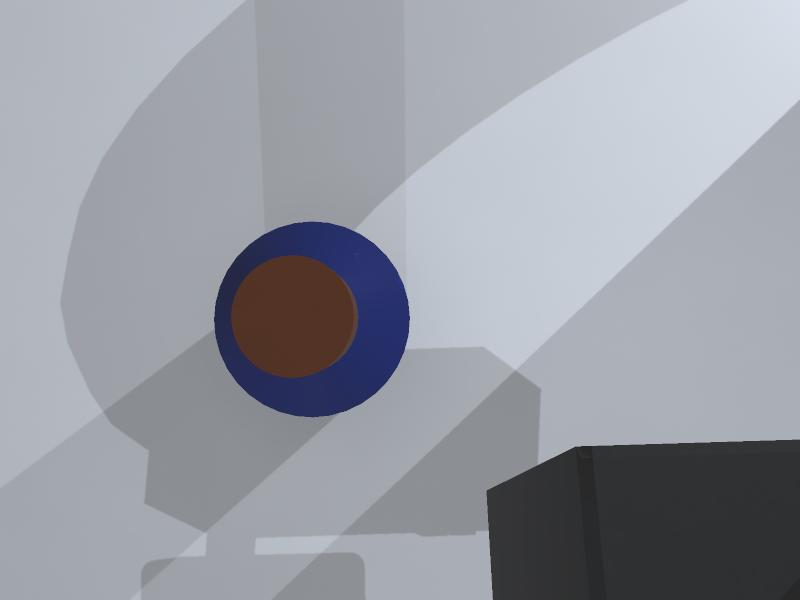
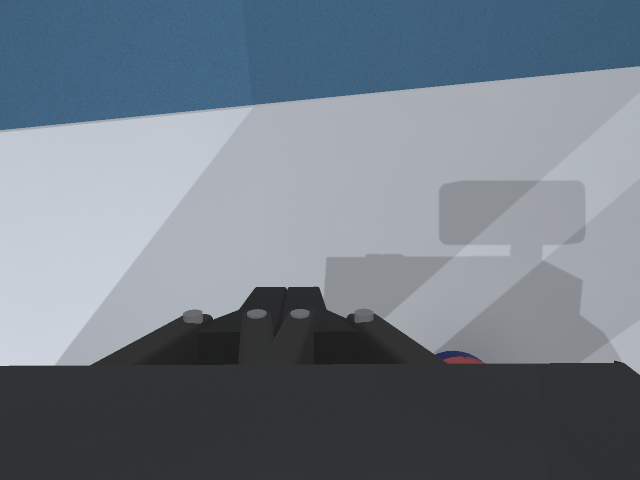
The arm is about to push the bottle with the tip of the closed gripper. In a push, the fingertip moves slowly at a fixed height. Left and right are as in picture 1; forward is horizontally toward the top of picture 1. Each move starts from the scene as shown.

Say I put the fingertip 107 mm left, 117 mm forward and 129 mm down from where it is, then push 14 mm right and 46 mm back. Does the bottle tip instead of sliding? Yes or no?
No

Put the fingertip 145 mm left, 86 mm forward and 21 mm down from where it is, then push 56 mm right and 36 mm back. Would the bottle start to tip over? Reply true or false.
true
